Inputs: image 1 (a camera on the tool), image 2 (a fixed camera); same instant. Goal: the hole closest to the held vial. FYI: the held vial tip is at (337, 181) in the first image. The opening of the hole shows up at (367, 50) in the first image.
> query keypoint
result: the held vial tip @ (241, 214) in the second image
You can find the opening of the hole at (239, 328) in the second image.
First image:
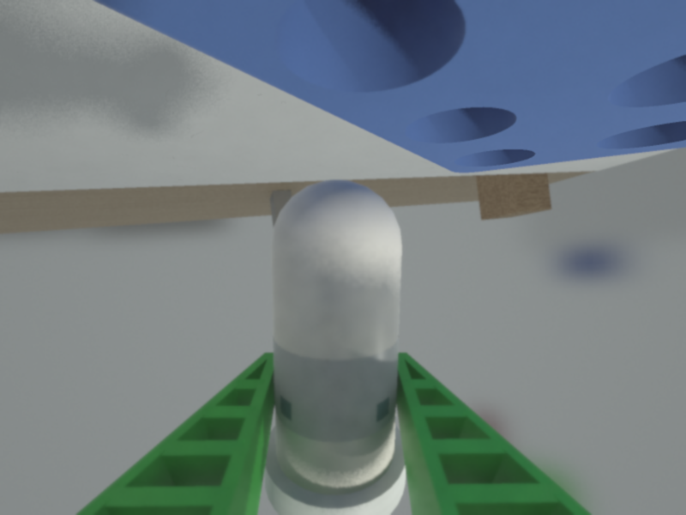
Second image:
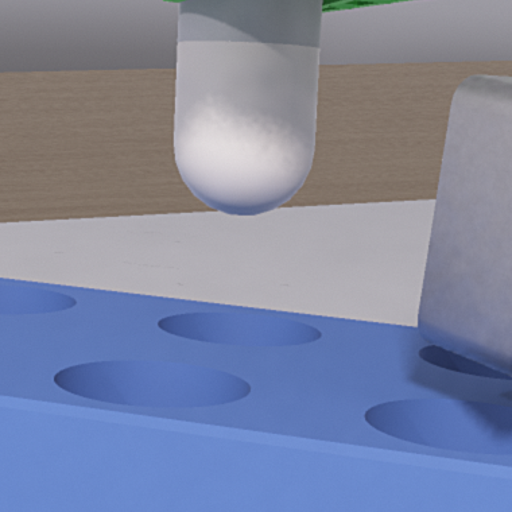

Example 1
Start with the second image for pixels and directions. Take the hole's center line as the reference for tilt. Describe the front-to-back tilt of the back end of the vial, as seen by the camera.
Leaning away from the camera

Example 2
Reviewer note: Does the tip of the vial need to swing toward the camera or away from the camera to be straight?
The tip needs to swing 3° away from the camera.

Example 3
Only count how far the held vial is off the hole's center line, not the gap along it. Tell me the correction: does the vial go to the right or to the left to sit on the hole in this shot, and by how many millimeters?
To the right, 1 millimeter

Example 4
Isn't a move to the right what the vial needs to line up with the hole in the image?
Yes

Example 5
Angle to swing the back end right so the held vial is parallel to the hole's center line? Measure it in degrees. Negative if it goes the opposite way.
+1

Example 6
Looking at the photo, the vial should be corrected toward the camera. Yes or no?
Yes

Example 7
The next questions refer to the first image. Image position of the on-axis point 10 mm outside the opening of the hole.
(368, 112)

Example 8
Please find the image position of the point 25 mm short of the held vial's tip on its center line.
(336, 300)

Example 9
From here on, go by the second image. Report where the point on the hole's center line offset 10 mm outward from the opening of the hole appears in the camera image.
(243, 275)

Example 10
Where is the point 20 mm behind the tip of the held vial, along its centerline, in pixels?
(245, 109)

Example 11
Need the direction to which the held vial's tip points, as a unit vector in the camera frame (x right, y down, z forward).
[-0.04, 0.99, 0.12]

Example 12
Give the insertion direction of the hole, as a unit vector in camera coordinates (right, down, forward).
[-0.07, 0.98, 0.18]

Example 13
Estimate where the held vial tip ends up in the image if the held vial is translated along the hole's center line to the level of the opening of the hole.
(234, 317)

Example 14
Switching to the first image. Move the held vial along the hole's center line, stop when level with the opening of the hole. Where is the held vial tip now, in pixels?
(336, 78)

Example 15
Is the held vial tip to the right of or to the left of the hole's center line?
left

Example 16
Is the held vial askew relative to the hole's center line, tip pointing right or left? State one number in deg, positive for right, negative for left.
+1
